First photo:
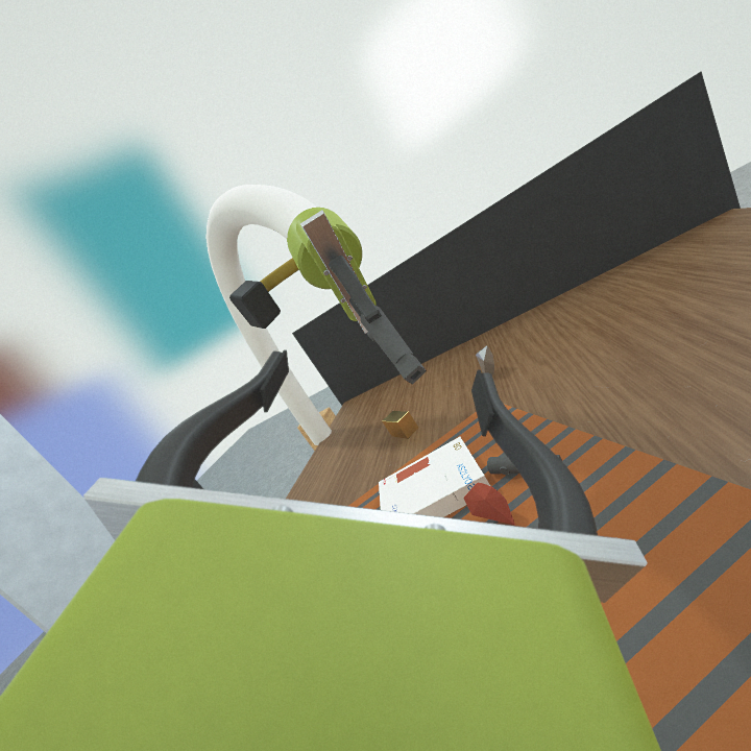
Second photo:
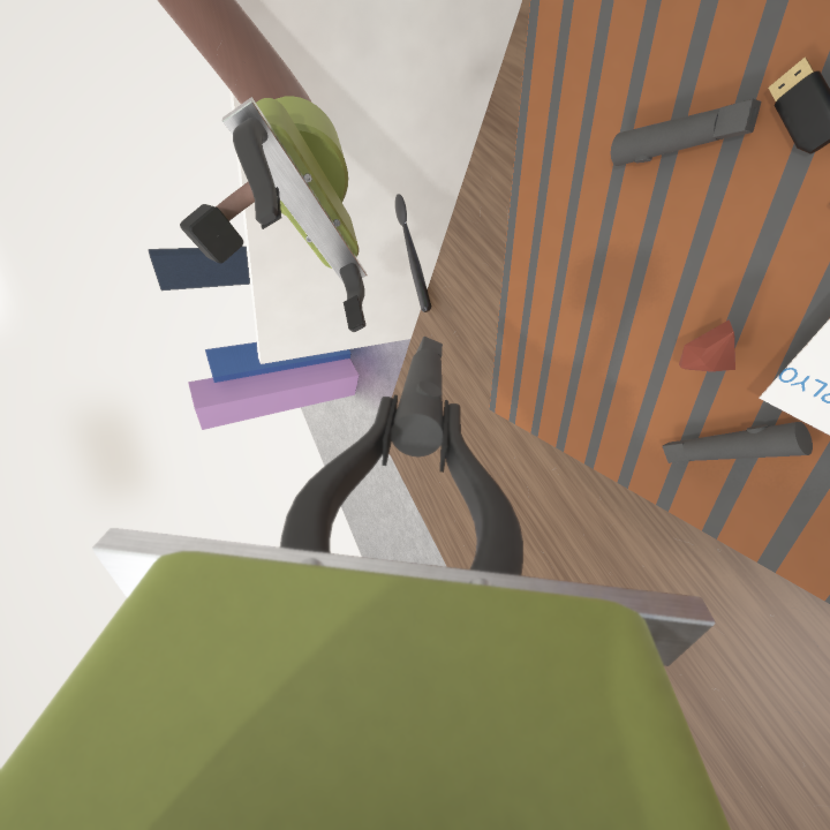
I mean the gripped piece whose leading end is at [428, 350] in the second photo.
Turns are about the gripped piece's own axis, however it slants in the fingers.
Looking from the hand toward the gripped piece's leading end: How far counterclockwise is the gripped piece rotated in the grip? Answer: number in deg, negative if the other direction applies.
-18
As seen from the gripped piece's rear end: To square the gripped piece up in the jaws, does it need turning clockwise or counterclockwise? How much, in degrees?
counterclockwise, 18°
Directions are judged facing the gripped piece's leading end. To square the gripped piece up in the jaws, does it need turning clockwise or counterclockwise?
clockwise
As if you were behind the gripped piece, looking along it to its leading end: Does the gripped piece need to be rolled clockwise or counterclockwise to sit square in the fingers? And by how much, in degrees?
counterclockwise, 18°
